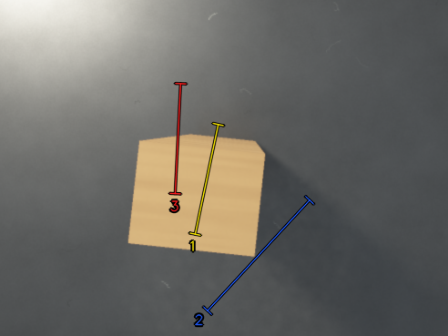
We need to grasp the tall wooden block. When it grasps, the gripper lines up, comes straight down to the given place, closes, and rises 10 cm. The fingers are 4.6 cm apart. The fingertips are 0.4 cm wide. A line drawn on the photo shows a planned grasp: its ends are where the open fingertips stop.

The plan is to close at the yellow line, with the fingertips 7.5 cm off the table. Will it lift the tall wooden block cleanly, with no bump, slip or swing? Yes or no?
Yes
